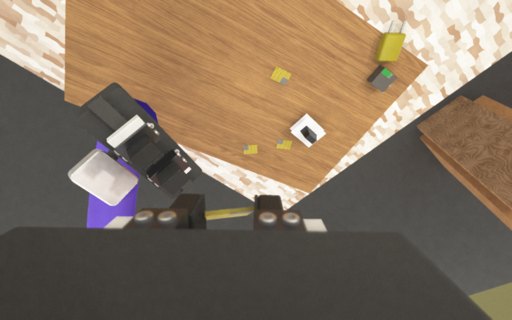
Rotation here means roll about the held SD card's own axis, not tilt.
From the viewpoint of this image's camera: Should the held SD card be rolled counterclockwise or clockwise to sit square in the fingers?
Clockwise
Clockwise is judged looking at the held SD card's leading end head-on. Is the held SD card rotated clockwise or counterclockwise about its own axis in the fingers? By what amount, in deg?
Clockwise, 8°
